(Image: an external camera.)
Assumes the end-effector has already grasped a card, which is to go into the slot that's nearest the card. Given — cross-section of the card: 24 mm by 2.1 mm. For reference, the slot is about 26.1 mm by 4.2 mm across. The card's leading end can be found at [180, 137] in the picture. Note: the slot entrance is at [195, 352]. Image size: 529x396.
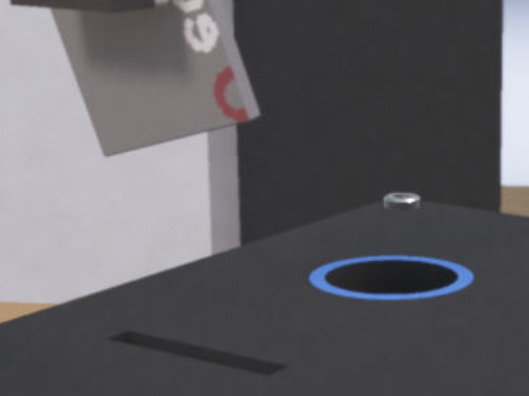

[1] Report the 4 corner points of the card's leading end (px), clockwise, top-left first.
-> [104, 157], [115, 152], [260, 116], [250, 121]
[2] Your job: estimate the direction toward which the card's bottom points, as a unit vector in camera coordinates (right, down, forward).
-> [0.31, 0.93, 0.22]
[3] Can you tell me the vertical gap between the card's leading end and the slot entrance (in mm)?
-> 26.6 mm
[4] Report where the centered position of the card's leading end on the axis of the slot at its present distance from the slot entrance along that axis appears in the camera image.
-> [187, 138]
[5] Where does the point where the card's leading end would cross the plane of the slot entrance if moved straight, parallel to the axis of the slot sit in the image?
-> [188, 351]
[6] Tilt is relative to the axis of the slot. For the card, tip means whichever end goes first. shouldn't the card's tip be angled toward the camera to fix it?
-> no
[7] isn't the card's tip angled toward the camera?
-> yes
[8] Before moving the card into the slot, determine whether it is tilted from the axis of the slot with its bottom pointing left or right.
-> right
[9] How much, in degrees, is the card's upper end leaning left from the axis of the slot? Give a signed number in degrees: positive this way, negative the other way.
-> +17
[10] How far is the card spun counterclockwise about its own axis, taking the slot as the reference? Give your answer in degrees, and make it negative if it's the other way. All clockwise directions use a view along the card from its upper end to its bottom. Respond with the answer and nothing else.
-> +1
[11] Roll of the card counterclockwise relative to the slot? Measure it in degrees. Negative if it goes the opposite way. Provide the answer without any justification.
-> +1
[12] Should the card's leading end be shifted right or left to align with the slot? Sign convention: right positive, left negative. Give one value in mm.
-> +0.8
